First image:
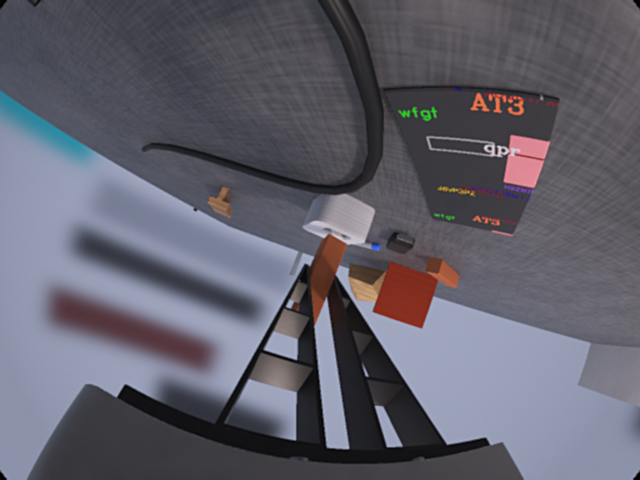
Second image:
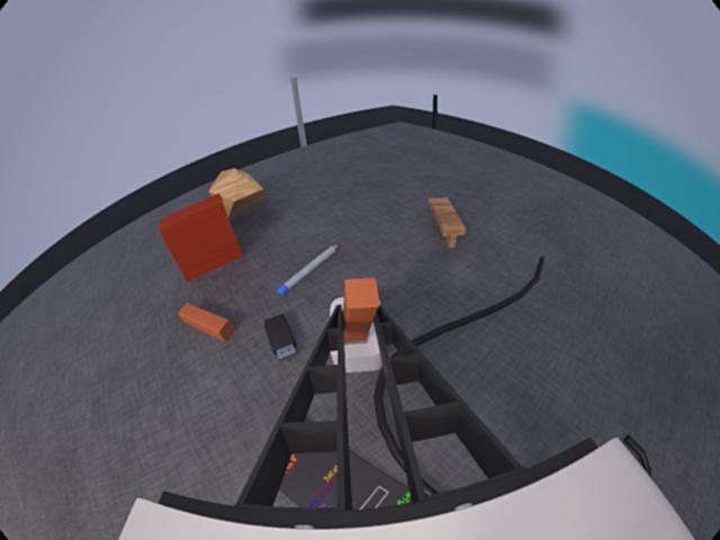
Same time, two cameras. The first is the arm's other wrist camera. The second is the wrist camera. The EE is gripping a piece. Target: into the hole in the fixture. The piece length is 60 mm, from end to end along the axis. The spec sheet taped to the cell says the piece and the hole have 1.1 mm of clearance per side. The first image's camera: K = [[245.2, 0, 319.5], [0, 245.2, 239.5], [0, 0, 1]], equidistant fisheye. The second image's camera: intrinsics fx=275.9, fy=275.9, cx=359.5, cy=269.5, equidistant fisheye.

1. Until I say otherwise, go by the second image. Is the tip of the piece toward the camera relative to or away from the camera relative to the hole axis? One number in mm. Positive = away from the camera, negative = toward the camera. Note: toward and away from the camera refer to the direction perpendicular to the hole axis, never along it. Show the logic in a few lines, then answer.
The second image: leading end at (353, 330), hole at (354, 331)
The first image: leading end at (334, 242), hole at (335, 234)
Let g be the gap along the axis, d the offset away from the second image's camera, and s the offset to the right in the second image
s ≈ -0.5 mm
In the second image it looks 1.0 mm out along the axis: 0.57 g + 0.82 d = 1.0
In the first image it looks 5.9 mm out along the axis: 0.98 g + 0.19 d - 0.04 s = 5.9
Solving: g = 6.7 mm, d = -3.4 mm
Answer: -3.4

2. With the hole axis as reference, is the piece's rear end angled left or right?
Right

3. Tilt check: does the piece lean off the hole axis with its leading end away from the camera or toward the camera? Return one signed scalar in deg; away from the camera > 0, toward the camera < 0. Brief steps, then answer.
Leading end at (353, 330)
50 mm back along its center line: (360, 301)
If it were straight, that would be at (346, 277)
The difference has a component of 21.6 px toward the camera
At about 1.37 px/mm, that's 21.6 / 1.37 = 15.8 mm
Its rear end leans asin(15.8 / 50) = 18° that way, so its leading end points away from the camera
Answer: 18

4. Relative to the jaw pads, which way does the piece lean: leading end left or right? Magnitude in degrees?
Left, 7 degrees
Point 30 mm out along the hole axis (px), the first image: (320, 273)
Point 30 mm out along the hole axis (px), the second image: (350, 304)
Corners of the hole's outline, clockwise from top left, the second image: (342, 322), (366, 321), (368, 341), (342, 343)
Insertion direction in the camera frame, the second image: [0.07, 0.73, 0.68]
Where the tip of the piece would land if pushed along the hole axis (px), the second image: (354, 336)
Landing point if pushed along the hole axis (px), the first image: (337, 233)

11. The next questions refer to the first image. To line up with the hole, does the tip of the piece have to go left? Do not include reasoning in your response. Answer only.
Yes
